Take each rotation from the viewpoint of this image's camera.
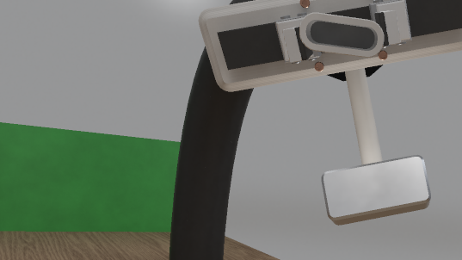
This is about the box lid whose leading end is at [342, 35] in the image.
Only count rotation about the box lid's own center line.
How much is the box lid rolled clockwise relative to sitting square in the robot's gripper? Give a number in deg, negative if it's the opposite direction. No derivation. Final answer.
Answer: 17
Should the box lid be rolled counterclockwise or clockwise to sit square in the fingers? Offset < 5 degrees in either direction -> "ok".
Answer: counterclockwise
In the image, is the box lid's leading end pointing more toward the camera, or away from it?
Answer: toward
